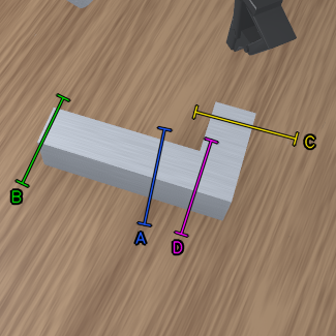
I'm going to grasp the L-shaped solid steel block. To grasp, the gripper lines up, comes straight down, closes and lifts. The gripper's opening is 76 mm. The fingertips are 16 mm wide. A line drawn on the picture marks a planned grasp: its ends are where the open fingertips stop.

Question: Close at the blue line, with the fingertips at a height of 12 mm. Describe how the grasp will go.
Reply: It's held firmly, and lifts cleanly.
